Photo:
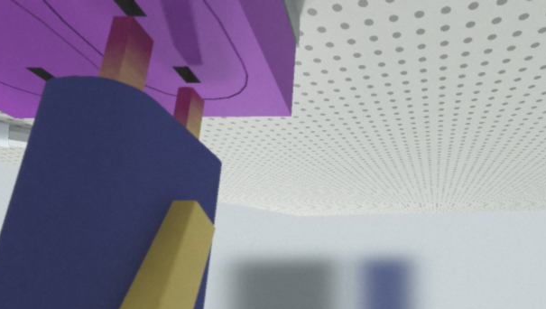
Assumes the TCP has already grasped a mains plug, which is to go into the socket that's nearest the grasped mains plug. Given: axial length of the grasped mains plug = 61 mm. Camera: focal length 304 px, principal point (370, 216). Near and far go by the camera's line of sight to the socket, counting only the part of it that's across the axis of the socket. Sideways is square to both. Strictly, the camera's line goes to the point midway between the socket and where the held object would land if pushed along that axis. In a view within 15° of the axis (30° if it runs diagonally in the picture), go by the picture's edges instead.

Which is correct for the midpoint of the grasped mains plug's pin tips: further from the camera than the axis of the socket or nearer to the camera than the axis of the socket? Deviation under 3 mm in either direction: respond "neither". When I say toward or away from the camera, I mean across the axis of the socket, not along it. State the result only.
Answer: neither
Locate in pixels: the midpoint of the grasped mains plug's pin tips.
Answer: (167, 64)
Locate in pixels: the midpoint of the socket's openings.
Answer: (160, 43)
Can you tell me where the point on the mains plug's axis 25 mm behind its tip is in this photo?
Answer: (150, 157)
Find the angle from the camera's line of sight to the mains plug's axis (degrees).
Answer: 56 deg
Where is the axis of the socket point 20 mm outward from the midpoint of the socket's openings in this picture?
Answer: (146, 115)
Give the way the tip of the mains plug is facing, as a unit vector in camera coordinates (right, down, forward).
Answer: [0.00, -0.97, 0.25]
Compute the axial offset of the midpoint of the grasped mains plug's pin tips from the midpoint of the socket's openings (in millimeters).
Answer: 5 mm
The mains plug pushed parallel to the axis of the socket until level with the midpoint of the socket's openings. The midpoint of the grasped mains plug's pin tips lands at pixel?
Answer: (170, 49)
